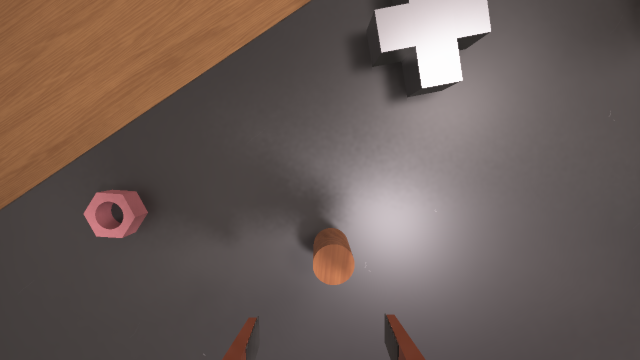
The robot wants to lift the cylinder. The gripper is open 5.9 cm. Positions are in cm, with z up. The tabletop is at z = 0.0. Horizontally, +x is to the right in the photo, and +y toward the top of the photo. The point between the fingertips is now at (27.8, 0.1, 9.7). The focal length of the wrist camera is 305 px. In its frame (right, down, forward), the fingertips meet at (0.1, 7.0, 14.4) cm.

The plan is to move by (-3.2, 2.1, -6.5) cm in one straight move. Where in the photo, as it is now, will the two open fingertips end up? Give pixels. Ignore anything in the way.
(231, 244) and (317, 242)

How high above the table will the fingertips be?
3.1 cm

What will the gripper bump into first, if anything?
The cylinder
